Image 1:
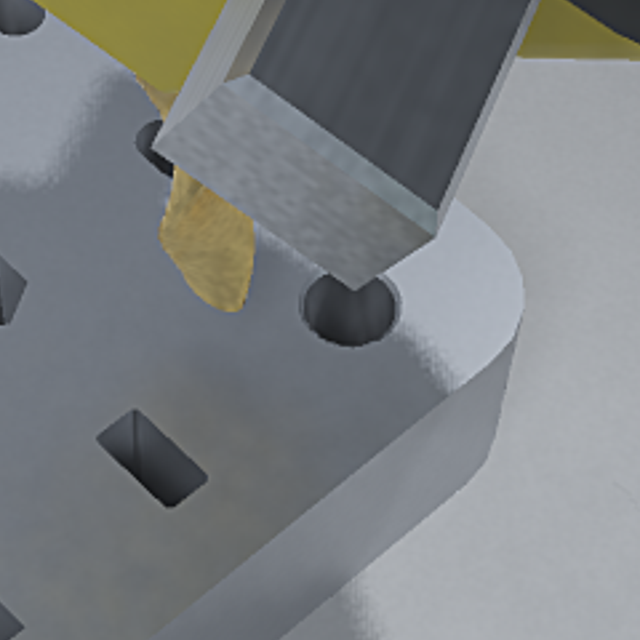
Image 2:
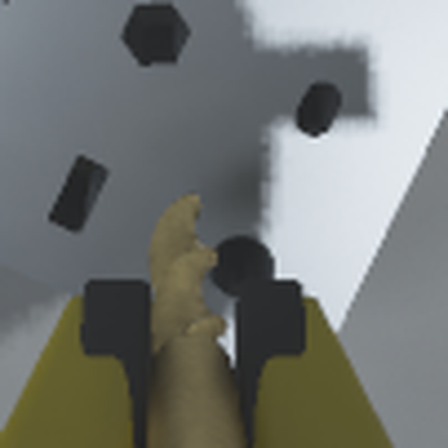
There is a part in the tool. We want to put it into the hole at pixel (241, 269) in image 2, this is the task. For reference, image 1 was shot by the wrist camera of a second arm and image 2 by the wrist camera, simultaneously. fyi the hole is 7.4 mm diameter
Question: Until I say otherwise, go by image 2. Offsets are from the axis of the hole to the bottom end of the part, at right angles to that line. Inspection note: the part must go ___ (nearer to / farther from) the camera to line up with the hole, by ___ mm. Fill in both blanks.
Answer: Farther from, 9.3 mm
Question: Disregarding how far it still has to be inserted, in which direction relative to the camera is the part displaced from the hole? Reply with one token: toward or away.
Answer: toward
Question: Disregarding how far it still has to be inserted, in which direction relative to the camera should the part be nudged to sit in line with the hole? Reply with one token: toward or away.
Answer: away
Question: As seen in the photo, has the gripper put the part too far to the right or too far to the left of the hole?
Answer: It has put it too far to the left.
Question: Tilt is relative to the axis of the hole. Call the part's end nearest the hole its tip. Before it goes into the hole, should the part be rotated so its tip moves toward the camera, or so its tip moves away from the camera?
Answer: It should be rotated so its tip moves toward the camera.
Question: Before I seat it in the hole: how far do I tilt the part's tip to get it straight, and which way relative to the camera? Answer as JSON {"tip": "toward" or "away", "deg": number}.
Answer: {"tip": "toward", "deg": 6}
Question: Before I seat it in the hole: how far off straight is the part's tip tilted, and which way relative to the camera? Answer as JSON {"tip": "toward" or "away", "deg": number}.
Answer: {"tip": "away", "deg": 6}
